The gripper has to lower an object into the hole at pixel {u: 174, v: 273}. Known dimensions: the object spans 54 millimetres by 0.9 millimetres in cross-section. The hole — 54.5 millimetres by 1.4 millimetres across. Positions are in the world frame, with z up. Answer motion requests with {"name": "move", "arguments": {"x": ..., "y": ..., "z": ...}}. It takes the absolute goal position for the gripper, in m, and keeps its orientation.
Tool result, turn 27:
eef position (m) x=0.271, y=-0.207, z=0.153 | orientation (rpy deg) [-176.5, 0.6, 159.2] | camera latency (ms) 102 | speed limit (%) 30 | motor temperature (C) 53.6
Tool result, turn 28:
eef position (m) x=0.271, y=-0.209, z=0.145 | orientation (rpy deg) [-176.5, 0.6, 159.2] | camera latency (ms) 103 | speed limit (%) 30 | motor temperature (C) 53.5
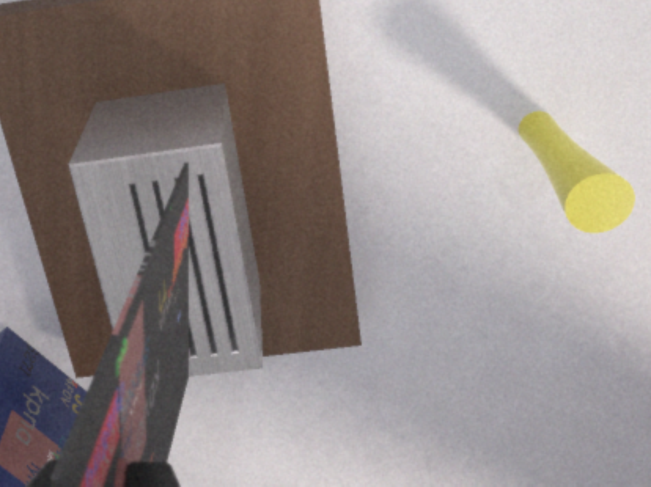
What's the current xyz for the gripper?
x=0.271, y=-0.209, z=0.145
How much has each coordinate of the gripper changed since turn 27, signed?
x=0.000, y=-0.002, z=-0.008
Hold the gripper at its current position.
{"name": "move", "arguments": {"x": 0.271, "y": -0.209, "z": 0.145}}
